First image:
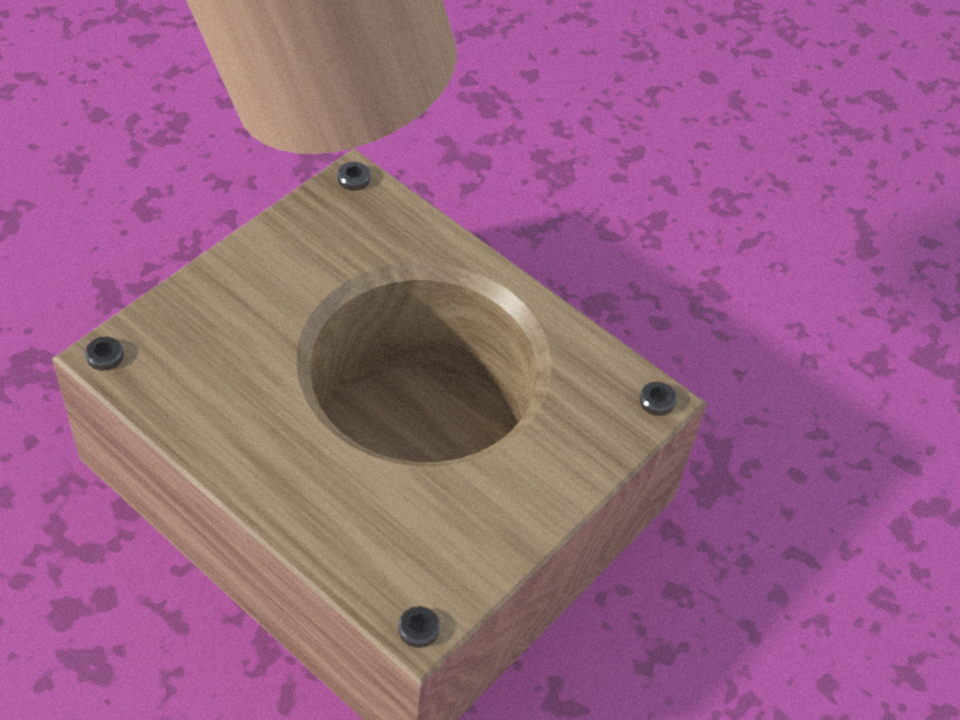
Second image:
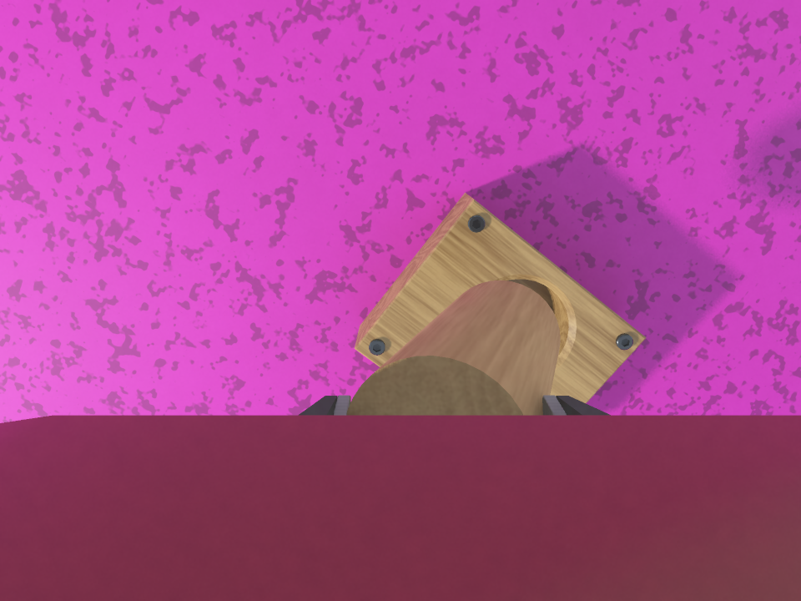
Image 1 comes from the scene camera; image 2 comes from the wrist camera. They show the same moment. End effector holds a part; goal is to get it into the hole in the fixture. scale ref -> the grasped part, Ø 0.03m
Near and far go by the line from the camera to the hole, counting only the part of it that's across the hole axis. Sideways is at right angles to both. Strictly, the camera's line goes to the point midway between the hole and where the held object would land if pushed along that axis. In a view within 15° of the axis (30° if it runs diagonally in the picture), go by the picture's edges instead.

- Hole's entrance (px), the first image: [424, 358]
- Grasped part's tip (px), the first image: [346, 75]
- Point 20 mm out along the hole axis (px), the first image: [430, 273]
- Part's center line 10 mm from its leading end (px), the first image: [323, 13]
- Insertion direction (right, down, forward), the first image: [-0.07, 0.60, 0.80]
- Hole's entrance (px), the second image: [518, 331]
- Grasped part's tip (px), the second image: [500, 337]
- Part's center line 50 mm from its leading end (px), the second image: [460, 405]
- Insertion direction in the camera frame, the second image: [0.00, -0.25, 0.97]
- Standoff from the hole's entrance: 44.2 mm
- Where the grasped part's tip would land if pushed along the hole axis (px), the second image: [479, 296]
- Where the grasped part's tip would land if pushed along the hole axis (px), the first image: [346, 290]

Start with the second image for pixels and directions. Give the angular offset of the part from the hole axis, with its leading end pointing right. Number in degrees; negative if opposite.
13

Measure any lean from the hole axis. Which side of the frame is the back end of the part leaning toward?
Left

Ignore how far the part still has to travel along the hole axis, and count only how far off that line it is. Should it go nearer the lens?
No

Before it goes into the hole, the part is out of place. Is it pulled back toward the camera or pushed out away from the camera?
Pulled back

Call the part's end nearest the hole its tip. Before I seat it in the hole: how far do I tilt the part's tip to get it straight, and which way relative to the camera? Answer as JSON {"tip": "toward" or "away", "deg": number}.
{"tip": "toward", "deg": 11}

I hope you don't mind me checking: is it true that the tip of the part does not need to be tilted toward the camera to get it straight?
No

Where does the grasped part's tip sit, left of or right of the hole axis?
Left

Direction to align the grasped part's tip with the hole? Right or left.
Right

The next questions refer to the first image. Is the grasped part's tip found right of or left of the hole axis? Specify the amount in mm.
Left, 12.3 mm
